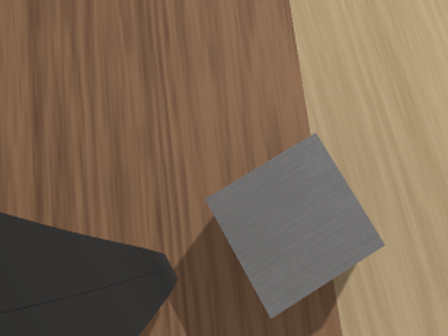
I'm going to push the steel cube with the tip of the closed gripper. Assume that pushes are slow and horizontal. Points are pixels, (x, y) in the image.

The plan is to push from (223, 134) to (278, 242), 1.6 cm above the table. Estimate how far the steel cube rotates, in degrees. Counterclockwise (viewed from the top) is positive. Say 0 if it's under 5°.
23
